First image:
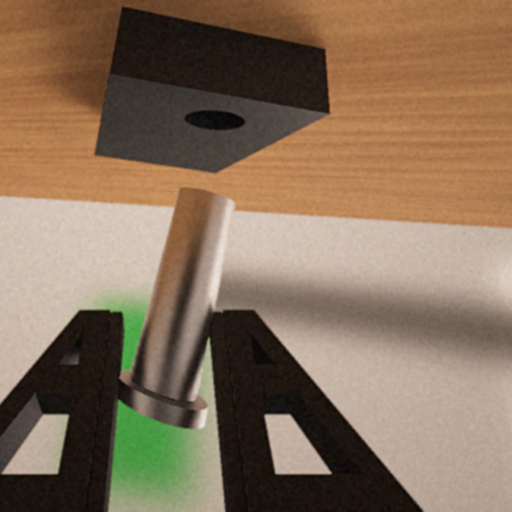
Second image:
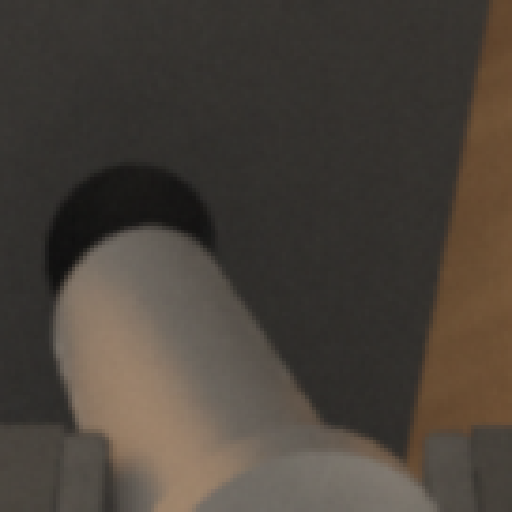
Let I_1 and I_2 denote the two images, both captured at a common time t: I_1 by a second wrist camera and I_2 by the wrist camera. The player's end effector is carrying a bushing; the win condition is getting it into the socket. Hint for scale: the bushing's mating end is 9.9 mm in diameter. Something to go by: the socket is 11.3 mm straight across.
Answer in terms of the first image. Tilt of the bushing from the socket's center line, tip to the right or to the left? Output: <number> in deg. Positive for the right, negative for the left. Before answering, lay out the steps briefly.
Tip at [206, 197]
20 mm back along its center line: [176, 326]
If it were straight, that would be at [199, 331]
The difference has a component of 22.6 px to the left
At about 6.6 px/mm, that's 22.6 / 6.6 = 3.4 mm
Its tail end leans asin(3.4 / 20) = 10° that way, so its tip points to the right
Final answer: +10
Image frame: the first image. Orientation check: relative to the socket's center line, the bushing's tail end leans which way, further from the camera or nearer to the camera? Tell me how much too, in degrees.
Nearer, 3°
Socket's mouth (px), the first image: [214, 120]
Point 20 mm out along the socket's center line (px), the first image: [208, 234]
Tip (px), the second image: [142, 319]
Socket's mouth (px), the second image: [131, 253]
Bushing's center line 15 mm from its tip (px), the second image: [204, 449]
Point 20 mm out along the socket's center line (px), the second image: [133, 375]
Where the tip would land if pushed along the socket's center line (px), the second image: [139, 243]
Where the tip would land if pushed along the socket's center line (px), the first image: [211, 121]
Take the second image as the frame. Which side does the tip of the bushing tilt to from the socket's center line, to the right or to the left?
Left
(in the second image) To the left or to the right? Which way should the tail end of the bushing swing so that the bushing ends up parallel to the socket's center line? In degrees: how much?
Left, 10°
